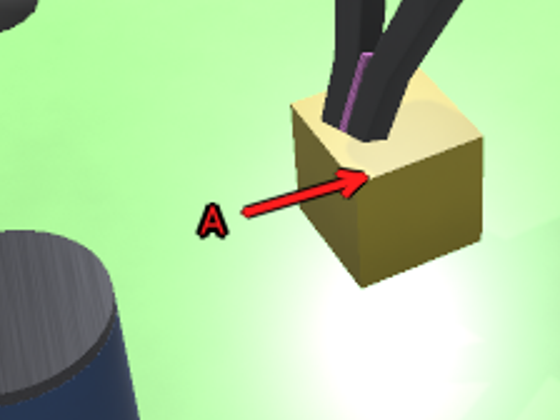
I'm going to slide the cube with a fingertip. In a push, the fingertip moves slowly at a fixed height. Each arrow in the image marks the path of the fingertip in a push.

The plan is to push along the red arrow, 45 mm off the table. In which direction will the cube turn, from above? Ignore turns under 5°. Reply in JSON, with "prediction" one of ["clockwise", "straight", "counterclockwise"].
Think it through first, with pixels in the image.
The push goes from (246, 212) to (362, 177).
In the image, it goes mostly right.
The center of mass is at (387, 173). Projected to the push's height, it's at (386, 141).
The push's line passes below the center of mass.
Pushing right, below the center of mass, turns it counterclockwise.
Answer: {"prediction": "counterclockwise"}
